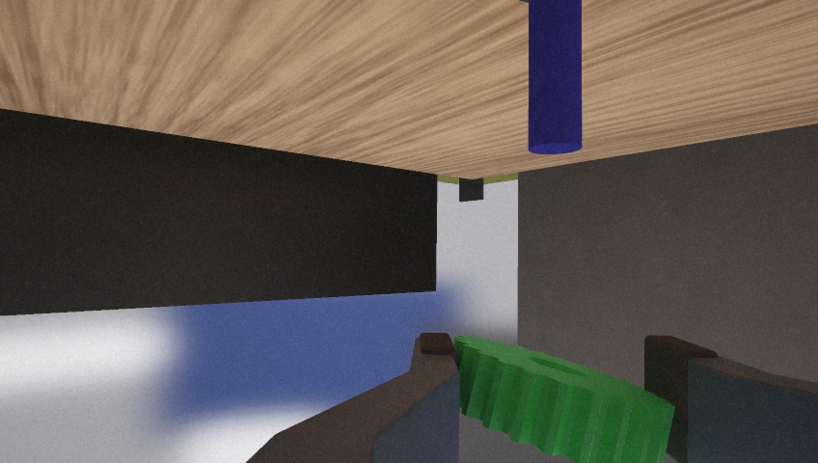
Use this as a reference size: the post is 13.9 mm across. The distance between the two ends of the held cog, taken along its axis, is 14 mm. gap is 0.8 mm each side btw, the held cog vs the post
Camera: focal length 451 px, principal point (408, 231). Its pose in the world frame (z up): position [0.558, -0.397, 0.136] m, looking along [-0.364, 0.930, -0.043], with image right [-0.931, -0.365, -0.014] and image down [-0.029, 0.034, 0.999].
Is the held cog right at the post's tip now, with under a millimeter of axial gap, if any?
no
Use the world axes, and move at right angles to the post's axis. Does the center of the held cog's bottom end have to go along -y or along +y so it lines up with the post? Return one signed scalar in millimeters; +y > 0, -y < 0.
+1.7
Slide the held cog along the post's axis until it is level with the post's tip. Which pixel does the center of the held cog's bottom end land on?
(556, 147)
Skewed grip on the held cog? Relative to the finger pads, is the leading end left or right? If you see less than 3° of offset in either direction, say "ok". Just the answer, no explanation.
right
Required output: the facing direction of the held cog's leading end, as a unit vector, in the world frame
[-0.25, -0.05, -0.97]
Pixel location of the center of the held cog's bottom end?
(556, 366)
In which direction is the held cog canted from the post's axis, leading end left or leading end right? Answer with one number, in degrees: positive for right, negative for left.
+13
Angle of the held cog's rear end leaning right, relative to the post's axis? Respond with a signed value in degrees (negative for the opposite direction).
-13
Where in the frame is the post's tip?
(554, 149)
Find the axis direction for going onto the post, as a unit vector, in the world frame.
[0.00, 0.00, -1.00]
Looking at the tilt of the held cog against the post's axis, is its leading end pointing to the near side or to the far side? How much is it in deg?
7° to the far side
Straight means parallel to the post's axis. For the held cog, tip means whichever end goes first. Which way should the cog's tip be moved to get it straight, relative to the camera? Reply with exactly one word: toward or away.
toward
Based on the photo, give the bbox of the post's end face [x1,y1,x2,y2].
[528, 142, 581, 154]
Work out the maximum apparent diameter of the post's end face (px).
54
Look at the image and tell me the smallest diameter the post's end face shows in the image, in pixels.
11
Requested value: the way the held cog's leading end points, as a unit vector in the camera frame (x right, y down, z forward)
[0.26, -0.96, 0.09]
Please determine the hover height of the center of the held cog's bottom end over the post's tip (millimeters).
57.7
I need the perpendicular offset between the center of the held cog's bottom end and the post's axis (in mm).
1.9
